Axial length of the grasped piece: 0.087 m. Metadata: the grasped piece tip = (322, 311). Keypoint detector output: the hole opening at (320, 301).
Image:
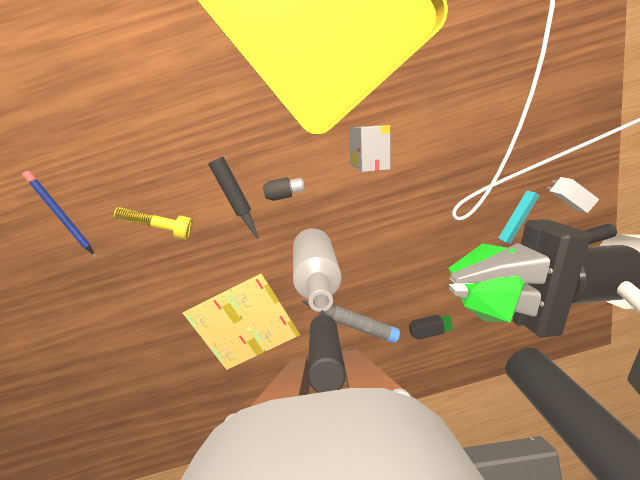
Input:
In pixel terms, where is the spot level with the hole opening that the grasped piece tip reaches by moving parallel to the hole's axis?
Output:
(320, 298)

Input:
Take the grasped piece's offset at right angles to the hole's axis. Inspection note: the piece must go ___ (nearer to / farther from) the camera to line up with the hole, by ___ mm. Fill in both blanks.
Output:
Farther from, 2.2 mm

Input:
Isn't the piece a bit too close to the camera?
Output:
Yes

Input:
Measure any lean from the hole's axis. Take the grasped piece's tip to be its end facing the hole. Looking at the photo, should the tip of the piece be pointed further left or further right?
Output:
It should be pointed further left.

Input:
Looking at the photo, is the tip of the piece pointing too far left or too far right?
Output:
It's pointing too far right.

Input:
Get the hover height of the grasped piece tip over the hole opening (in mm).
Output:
17.2 mm

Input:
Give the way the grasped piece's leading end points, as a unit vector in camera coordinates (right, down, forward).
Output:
[-0.01, -0.09, 1.00]

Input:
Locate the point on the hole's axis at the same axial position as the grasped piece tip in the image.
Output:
(322, 314)

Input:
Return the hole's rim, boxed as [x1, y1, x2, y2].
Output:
[312, 294, 328, 308]

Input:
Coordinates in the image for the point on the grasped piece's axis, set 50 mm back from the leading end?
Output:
(324, 341)

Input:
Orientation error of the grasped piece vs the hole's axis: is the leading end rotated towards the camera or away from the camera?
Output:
Away

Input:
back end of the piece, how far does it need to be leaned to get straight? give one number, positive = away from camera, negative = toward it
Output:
+14°

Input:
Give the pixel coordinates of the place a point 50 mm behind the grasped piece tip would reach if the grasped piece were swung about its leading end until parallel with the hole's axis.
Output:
(330, 361)
